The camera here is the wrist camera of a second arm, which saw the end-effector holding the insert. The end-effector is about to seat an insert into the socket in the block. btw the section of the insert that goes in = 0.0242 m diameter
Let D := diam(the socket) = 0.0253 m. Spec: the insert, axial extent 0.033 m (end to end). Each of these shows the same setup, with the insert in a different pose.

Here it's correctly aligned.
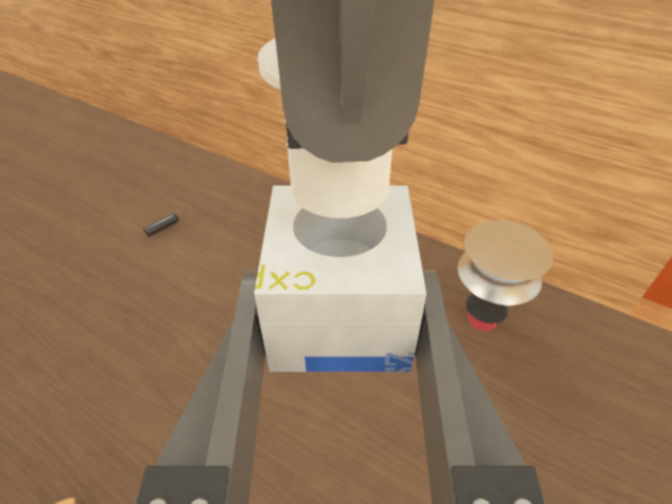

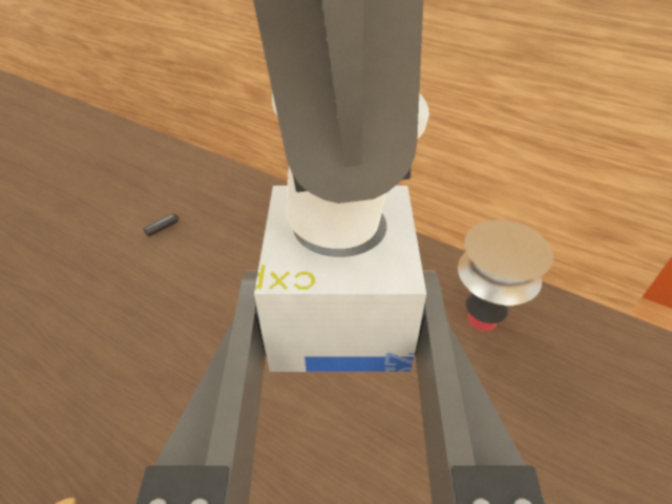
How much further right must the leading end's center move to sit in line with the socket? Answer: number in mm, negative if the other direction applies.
2
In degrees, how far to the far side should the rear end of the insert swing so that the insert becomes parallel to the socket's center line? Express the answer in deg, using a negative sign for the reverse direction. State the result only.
3
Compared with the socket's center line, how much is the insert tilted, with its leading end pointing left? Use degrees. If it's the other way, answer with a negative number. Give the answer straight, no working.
8
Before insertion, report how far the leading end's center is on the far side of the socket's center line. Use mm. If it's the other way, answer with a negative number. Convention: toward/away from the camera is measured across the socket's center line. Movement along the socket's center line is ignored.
-2
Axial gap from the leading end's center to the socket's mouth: 5 mm

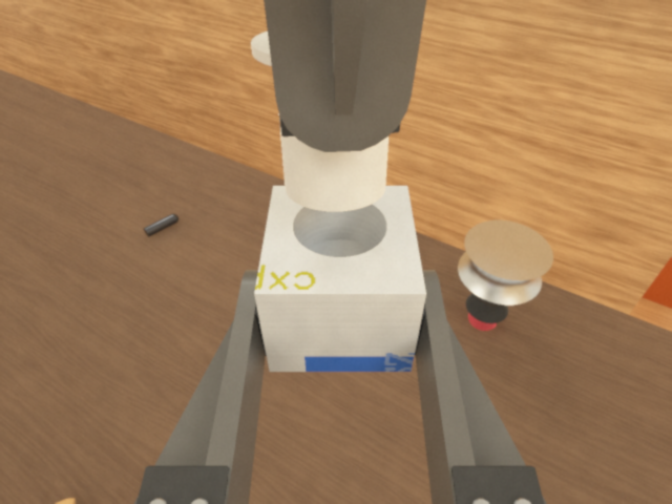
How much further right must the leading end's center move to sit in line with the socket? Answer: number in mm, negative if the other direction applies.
1
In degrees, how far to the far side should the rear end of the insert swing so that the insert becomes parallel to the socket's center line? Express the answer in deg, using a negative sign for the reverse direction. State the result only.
-7
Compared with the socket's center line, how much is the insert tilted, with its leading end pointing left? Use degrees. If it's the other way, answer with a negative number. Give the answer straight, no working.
0
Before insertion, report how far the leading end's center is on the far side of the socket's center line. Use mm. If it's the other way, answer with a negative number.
-3
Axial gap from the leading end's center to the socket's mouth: 15 mm
